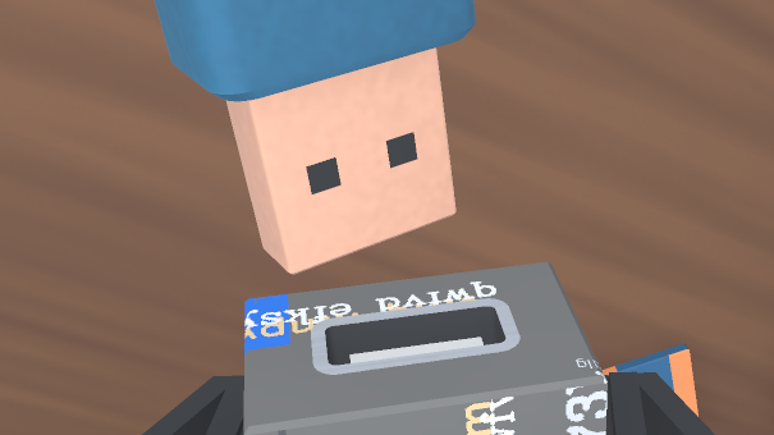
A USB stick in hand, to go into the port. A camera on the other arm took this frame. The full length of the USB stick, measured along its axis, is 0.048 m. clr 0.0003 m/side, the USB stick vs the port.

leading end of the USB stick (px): (362, 232)
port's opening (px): (414, 334)
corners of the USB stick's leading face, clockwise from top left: (262, 249), (424, 192), (458, 215), (291, 278)
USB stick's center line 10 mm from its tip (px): (334, 83)
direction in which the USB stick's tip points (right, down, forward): [0.06, 0.80, 0.59]
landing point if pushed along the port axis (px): (377, 355)
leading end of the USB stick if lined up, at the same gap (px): (402, 213)
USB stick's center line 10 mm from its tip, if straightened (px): (342, 82)
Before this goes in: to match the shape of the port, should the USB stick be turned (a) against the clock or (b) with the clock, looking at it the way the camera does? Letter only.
b
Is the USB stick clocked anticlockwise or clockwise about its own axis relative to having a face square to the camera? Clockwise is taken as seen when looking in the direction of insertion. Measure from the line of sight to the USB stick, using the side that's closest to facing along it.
anticlockwise
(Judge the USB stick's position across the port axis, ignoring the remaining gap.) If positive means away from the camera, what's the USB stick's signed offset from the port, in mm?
-2.1 mm
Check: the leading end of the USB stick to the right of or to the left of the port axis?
left
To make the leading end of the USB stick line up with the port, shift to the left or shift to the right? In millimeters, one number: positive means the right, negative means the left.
2.8
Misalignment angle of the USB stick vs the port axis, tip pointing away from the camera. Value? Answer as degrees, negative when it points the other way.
0
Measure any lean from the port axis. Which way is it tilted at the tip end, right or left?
right
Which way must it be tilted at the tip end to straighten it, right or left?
left
